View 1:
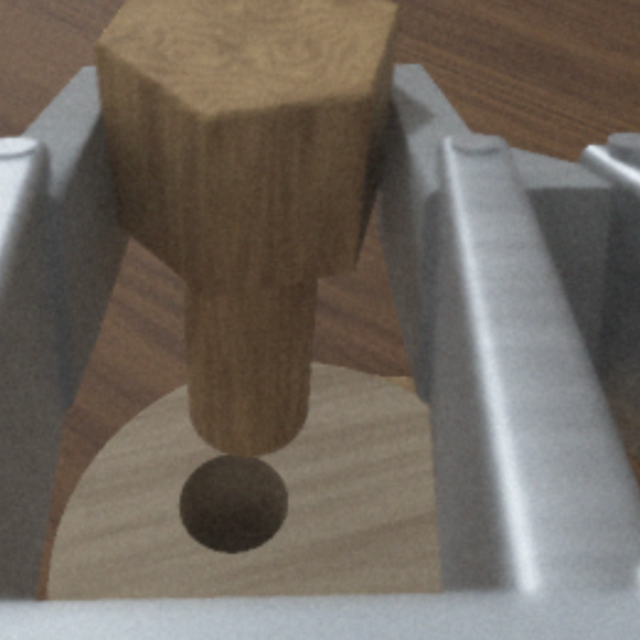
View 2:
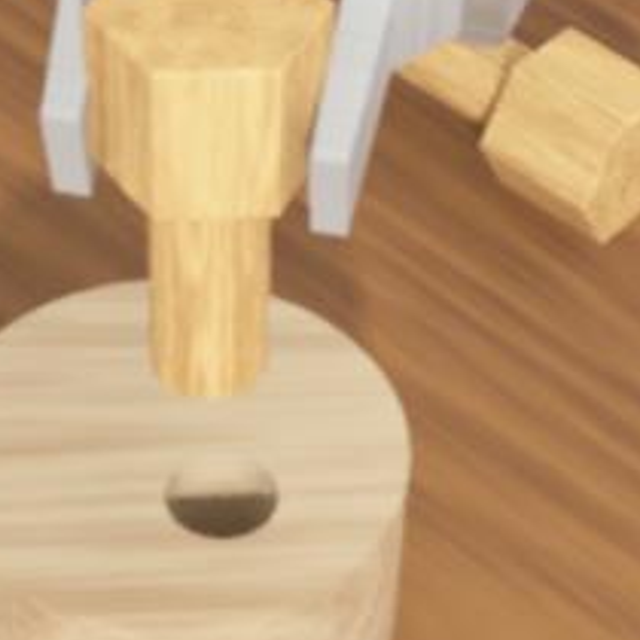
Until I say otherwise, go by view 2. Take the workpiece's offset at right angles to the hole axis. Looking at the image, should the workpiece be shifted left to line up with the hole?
No

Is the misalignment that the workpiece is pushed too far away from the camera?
Yes
